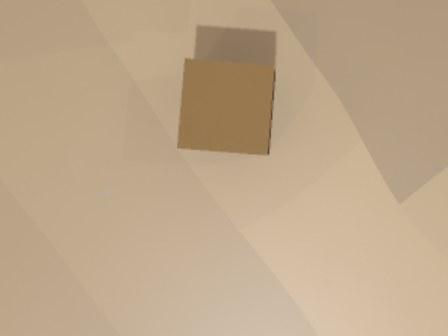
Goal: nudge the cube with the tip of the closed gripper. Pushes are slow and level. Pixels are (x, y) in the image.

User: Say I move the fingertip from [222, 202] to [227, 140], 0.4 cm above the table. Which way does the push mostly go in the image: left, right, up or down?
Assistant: up

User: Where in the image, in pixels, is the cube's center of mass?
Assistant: [230, 109]

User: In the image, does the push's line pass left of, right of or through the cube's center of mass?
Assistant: Through it

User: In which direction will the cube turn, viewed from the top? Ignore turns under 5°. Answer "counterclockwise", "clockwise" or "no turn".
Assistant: no turn
